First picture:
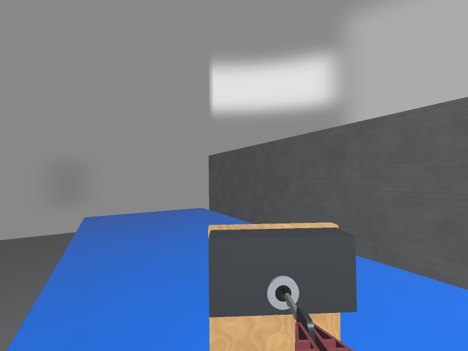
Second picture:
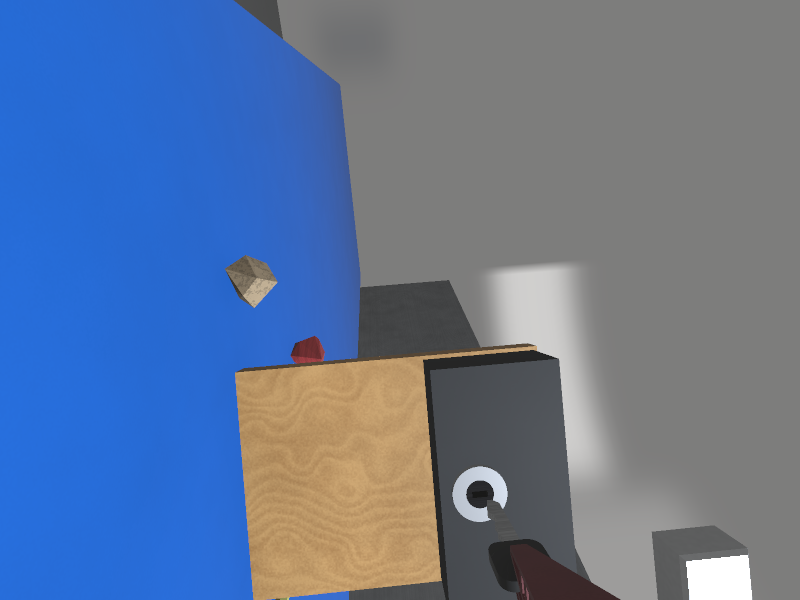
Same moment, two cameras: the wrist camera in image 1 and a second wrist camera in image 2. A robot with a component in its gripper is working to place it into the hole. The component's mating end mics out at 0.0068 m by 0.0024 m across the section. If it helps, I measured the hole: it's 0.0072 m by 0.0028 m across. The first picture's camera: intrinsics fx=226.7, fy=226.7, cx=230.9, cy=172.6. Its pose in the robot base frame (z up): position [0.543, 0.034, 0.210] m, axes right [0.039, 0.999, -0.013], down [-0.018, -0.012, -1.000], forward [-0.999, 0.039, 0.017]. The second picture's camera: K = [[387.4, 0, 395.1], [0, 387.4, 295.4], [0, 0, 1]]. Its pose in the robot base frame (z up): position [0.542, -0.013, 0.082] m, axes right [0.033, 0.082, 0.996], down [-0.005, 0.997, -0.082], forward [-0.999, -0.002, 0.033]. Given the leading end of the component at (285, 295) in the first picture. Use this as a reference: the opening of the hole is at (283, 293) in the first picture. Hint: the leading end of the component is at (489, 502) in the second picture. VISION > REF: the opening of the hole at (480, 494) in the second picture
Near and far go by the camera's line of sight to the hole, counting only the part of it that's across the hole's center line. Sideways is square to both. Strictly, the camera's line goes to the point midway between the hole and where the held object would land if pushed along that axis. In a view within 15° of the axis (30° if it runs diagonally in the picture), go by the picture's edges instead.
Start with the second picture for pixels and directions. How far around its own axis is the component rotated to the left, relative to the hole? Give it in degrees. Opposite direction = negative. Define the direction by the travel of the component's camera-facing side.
0

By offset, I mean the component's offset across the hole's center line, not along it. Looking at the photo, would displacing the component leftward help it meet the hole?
Yes

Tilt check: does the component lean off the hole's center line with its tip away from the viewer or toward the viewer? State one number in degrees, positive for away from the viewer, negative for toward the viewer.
-1

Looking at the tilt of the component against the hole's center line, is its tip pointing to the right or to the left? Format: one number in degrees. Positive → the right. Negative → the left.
0

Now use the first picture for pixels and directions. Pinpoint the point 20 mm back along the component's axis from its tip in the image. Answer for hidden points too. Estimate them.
(294, 311)

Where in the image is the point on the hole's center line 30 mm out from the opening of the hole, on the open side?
(295, 317)

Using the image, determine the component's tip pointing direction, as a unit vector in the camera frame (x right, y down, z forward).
[-0.05, 0.02, 1.00]

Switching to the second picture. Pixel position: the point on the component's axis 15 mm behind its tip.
(500, 522)

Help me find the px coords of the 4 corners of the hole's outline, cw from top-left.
(472, 491), (487, 490), (488, 496), (472, 498)

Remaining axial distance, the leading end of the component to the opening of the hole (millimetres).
8 mm

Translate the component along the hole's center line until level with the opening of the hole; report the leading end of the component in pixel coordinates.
(485, 493)

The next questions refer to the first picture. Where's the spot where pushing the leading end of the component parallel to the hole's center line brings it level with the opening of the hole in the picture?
(283, 290)

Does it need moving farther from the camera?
Yes.

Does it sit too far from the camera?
No.
